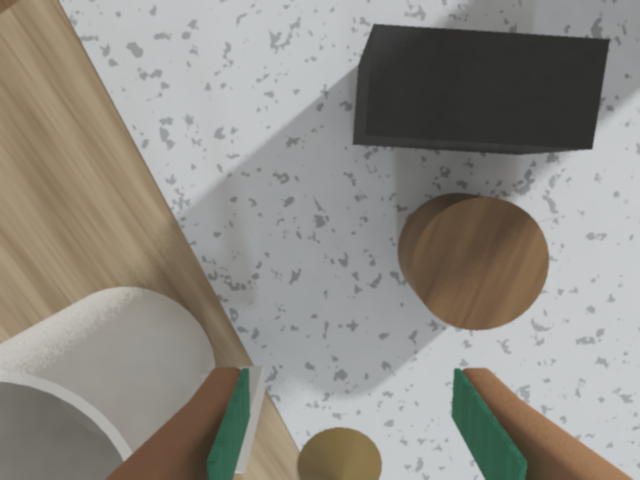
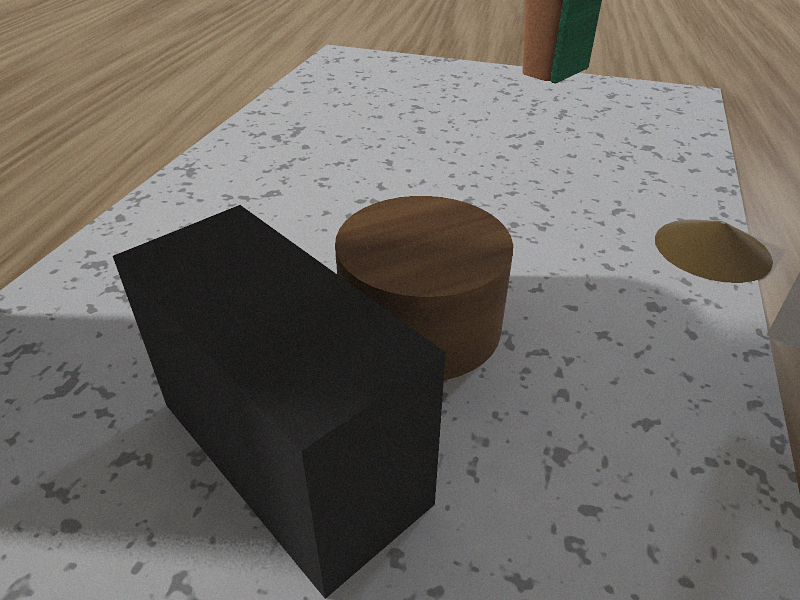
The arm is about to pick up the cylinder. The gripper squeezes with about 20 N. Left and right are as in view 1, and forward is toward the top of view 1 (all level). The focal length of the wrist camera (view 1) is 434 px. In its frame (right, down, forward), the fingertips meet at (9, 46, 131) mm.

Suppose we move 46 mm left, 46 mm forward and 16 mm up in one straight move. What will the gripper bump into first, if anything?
Nothing

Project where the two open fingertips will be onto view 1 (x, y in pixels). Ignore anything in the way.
(52, 250) and (297, 251)

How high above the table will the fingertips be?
101 mm

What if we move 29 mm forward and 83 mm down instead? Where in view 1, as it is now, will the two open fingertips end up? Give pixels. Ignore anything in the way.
(275, 248) and (402, 248)
